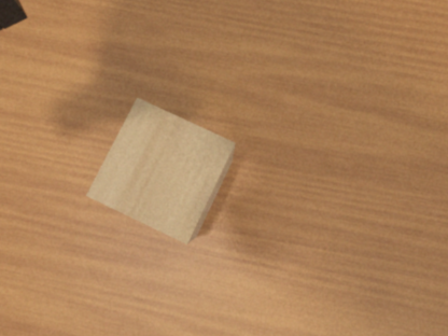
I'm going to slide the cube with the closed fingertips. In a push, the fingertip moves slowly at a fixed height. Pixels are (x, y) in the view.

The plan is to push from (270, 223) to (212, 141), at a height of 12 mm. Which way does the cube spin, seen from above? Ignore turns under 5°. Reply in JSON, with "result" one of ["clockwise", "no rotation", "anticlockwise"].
{"result": "anticlockwise"}

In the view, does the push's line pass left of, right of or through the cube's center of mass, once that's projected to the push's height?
Right of it

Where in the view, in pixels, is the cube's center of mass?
(170, 175)

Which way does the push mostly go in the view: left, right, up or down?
up
